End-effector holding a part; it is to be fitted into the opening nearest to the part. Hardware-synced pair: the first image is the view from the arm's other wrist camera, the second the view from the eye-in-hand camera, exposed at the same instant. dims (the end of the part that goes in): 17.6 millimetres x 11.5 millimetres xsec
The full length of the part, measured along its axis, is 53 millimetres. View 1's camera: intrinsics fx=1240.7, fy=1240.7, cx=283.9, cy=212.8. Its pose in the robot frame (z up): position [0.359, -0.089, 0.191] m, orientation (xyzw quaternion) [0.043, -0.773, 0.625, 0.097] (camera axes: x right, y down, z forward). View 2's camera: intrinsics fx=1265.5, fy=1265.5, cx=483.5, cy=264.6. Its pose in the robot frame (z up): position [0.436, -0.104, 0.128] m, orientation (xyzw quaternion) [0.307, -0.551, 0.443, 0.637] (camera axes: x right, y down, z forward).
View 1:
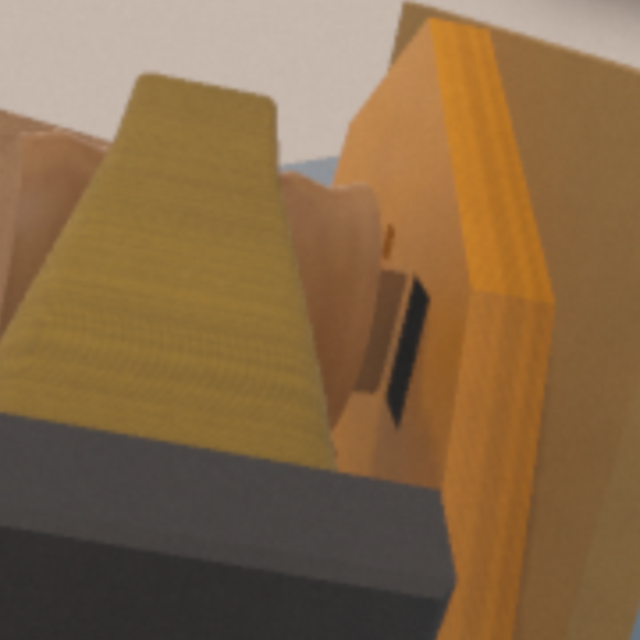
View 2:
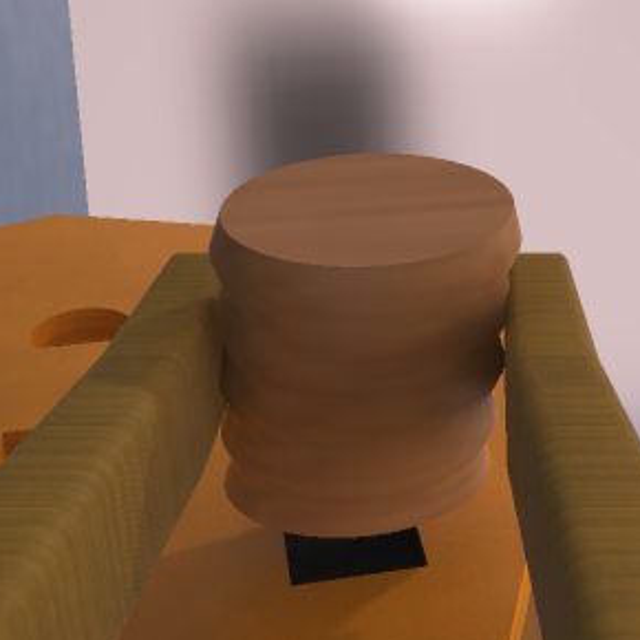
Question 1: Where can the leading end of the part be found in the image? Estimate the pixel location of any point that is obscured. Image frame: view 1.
(377, 320)
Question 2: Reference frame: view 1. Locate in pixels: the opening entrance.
(406, 350)
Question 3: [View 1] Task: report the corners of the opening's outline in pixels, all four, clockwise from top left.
(414, 272), (430, 298), (398, 433), (384, 398)
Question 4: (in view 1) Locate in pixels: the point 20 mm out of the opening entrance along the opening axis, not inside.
(262, 324)
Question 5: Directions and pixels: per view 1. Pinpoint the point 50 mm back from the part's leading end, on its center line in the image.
(22, 273)
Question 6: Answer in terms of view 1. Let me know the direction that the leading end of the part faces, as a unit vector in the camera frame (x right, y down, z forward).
[0.92, 0.15, 0.36]
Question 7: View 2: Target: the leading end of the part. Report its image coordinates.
(359, 499)
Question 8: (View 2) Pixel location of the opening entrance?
(354, 546)
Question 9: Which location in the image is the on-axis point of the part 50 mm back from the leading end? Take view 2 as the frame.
(369, 229)
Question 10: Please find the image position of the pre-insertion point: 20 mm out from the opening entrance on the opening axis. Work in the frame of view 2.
(347, 426)
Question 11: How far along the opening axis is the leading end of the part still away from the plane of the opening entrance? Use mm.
3.7 mm
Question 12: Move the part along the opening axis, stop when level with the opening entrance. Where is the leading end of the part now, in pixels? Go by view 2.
(360, 519)
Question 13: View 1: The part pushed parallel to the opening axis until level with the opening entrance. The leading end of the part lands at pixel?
(402, 325)
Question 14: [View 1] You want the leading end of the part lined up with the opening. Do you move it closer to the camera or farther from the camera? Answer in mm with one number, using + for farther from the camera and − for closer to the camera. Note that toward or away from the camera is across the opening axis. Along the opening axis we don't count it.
-5.3
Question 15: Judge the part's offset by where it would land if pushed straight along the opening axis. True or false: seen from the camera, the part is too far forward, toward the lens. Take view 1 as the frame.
False
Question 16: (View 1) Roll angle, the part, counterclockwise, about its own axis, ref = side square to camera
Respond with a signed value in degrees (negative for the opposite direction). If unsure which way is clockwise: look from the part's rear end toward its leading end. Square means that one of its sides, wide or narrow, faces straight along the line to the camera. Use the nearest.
-15.8
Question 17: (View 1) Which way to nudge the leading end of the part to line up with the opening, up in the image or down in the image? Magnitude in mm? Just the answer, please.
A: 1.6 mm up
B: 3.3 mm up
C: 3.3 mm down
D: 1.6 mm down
C
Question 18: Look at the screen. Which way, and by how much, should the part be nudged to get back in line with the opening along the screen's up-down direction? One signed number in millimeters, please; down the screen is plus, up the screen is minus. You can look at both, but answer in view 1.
+3.3 mm
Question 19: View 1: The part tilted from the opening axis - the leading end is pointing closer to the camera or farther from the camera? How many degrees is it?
farther, 15.3 degrees
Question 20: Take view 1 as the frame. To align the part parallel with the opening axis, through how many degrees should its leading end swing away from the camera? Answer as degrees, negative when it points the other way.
-15.3
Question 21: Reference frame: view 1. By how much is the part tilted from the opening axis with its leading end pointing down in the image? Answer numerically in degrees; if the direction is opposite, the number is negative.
-2.8
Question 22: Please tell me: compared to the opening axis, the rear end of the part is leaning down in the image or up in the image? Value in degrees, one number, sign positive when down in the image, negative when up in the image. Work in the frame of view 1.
2.8
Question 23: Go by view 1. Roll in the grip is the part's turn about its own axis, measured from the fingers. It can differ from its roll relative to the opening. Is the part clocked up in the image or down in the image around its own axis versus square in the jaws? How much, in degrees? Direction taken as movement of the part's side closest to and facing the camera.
up, 13.2 degrees
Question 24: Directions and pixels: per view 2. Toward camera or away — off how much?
6.2 mm away from the camera.
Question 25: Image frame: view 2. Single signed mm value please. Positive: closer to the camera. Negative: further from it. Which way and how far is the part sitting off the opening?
-6.2
